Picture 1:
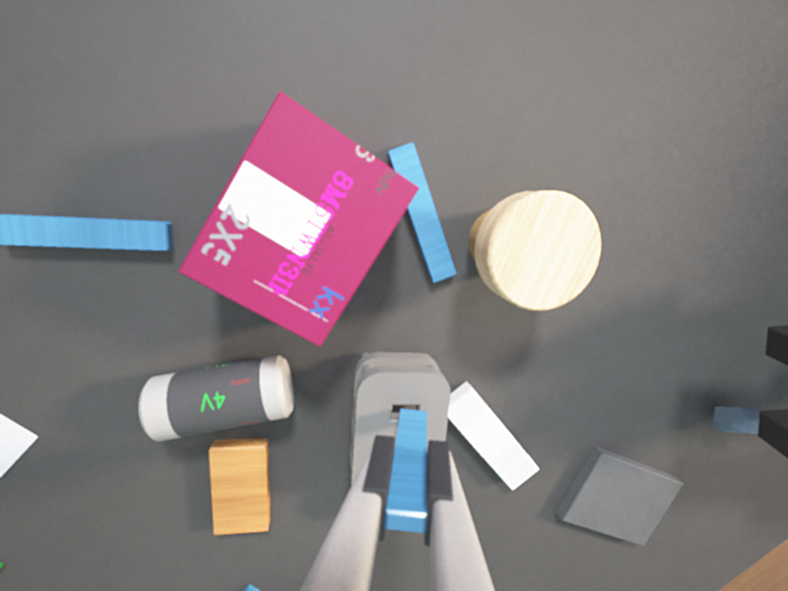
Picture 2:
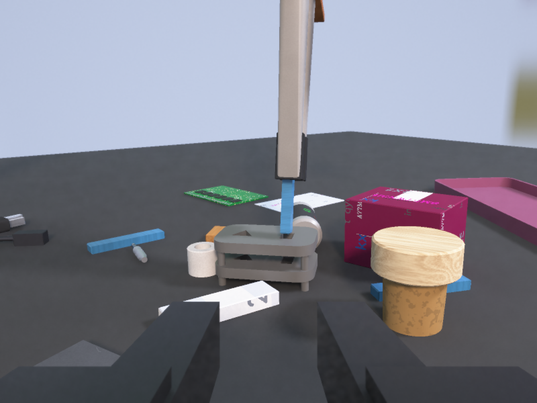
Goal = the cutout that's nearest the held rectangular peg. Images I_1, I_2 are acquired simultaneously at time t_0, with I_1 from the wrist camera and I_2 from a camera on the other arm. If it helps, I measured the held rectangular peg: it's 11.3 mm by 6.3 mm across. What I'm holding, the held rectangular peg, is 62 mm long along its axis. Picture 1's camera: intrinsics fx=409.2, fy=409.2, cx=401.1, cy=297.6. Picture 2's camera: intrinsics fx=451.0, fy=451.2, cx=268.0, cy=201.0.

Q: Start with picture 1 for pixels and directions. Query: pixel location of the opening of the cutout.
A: [405, 413]
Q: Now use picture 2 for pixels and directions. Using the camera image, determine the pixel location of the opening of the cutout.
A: [286, 235]
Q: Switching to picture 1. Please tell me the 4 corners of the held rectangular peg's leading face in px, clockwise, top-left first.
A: [402, 409], [425, 411], [424, 422], [401, 420]
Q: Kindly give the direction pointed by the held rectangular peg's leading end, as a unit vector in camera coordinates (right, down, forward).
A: [0.07, -0.21, 0.98]
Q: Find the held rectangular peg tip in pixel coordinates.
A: [413, 416]
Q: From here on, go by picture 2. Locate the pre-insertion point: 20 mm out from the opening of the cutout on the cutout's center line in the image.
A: [286, 205]
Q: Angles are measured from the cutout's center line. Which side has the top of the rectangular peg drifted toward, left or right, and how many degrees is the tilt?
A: Right, 3°
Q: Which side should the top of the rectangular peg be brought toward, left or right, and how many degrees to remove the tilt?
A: Left, 3°
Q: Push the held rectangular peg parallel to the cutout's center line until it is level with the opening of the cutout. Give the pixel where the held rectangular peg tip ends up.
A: [286, 237]
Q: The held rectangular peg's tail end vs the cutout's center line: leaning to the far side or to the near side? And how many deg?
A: 13° to the far side
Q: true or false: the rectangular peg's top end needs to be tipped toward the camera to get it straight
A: true
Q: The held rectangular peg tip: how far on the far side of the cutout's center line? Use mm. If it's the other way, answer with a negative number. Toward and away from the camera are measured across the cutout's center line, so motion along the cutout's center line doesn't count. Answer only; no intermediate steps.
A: -3.1
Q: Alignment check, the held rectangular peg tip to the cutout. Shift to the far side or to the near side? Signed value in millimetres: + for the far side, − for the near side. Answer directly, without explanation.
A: 3.1
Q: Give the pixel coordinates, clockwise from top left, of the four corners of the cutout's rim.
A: [283, 232], [293, 233], [291, 238], [279, 238]
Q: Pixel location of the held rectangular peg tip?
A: [286, 233]
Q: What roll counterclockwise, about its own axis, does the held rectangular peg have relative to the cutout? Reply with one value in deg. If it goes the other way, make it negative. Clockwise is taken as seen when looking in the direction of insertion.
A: 1
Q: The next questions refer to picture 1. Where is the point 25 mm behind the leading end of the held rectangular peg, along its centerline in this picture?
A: [411, 448]
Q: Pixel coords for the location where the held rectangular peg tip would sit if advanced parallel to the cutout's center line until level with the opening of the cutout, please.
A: [412, 412]
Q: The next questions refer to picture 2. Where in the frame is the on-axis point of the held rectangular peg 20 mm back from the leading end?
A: [287, 201]
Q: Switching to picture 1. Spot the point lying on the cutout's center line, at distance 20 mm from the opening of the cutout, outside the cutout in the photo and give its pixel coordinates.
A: [413, 439]
